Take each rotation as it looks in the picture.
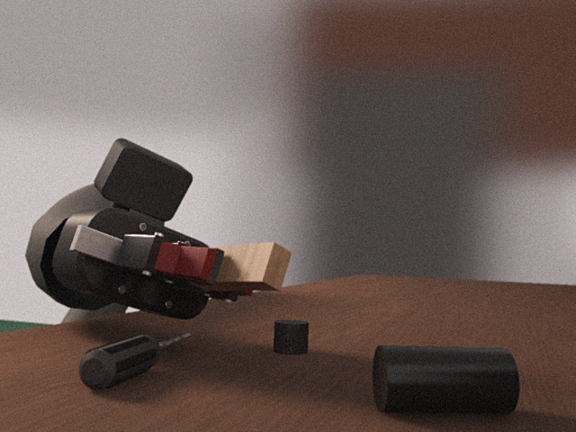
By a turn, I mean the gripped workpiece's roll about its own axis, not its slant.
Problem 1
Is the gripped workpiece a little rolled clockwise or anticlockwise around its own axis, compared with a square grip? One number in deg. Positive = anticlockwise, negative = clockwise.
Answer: -6
